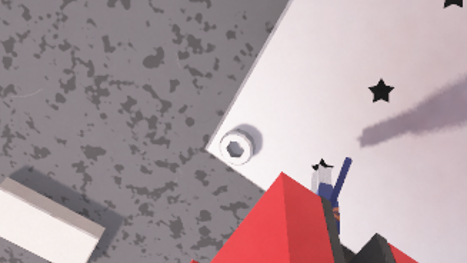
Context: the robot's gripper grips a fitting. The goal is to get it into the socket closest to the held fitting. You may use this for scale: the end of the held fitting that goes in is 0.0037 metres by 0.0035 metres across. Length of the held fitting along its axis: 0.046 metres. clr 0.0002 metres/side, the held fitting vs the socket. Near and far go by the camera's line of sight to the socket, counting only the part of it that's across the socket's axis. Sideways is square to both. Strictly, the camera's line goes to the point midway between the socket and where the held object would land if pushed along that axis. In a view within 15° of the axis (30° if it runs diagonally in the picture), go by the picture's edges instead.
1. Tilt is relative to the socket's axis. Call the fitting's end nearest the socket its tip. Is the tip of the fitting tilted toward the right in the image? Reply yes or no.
no
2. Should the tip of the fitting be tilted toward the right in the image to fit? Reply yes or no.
yes
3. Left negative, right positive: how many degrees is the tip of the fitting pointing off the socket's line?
-13°
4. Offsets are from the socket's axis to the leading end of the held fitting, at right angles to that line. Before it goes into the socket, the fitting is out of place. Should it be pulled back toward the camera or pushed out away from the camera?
Pushed out
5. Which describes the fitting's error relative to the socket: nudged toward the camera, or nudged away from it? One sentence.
It's nudged toward the camera.
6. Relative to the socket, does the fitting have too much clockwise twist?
No.
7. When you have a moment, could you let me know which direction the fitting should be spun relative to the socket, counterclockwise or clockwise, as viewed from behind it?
Clockwise
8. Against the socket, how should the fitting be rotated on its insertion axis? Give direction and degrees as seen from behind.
Clockwise 16°
